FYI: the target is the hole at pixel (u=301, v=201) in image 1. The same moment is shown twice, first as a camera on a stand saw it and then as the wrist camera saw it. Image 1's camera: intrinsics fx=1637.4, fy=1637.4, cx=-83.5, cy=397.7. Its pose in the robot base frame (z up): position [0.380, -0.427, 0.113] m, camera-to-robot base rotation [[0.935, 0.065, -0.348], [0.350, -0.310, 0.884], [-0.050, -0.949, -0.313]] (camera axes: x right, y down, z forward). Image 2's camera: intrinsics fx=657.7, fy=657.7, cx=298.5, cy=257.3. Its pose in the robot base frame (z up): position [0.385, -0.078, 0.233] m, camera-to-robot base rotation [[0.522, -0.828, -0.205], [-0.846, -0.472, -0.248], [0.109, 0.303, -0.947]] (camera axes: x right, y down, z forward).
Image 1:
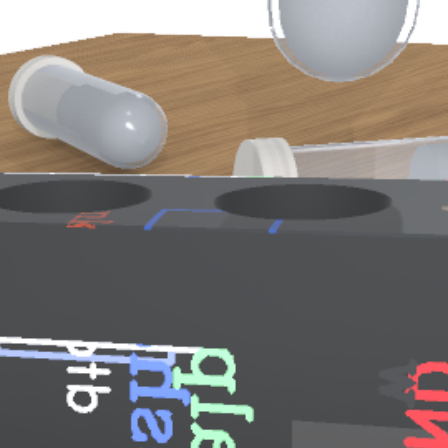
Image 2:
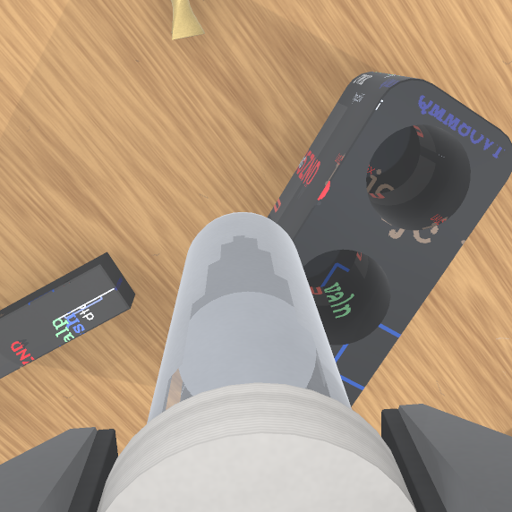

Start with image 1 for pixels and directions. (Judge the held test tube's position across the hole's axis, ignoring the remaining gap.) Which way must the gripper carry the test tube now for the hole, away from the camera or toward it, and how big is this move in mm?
Toward the camera, 35 mm.
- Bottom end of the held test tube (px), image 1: (339, 80)
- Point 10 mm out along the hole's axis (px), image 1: (303, 143)
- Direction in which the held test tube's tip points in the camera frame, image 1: [0.03, 0.95, 0.30]
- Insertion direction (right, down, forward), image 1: [0.05, 0.95, 0.31]
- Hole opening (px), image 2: (340, 298)
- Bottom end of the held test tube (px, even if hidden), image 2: (242, 253)
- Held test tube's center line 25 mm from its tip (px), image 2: (243, 284)
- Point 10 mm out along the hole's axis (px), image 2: (346, 311)
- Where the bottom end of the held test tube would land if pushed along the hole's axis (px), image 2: (240, 236)
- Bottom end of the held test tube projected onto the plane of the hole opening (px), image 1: (336, 164)
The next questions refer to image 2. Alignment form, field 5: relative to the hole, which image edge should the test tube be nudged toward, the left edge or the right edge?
Right edge
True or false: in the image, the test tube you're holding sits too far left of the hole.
True
